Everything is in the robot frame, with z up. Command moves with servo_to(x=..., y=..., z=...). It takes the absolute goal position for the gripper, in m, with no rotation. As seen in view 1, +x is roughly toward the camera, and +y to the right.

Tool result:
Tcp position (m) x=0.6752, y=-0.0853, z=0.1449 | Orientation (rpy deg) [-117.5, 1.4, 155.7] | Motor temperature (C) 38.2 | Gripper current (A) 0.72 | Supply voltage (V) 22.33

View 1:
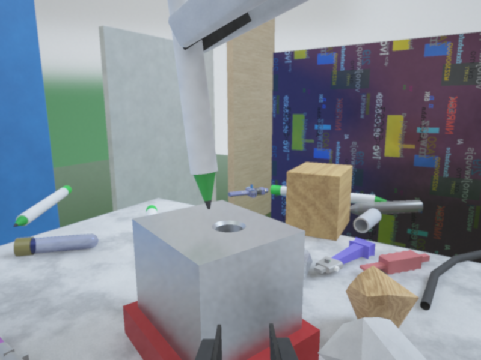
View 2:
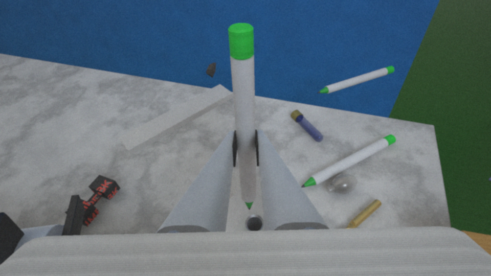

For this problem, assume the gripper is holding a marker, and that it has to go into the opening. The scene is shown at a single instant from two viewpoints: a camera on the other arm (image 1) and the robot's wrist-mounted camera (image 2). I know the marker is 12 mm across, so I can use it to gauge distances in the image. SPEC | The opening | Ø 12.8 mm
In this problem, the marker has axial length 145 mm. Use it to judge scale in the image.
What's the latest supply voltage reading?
22.33 V
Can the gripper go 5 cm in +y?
servo_to(x=0.6752, y=-0.0353, z=0.1449)
